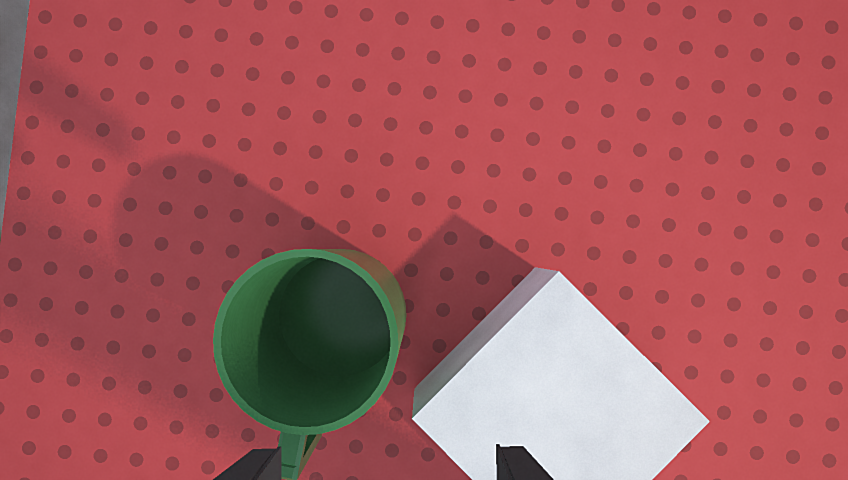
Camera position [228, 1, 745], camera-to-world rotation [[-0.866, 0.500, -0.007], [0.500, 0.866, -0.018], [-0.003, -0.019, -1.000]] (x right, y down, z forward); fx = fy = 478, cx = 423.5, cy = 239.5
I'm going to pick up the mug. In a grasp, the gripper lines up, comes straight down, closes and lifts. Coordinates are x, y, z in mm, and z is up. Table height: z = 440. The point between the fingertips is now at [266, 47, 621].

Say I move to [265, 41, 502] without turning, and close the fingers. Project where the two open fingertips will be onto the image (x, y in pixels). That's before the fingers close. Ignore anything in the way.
[347, 353] and [456, 352]

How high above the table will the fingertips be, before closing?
62 mm

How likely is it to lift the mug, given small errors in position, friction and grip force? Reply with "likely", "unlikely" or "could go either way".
likely

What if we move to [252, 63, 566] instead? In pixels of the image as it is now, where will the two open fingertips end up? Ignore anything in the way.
[380, 426] and [528, 425]

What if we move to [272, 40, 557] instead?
[305, 392] and [446, 390]

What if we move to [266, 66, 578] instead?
[345, 466] and [504, 464]
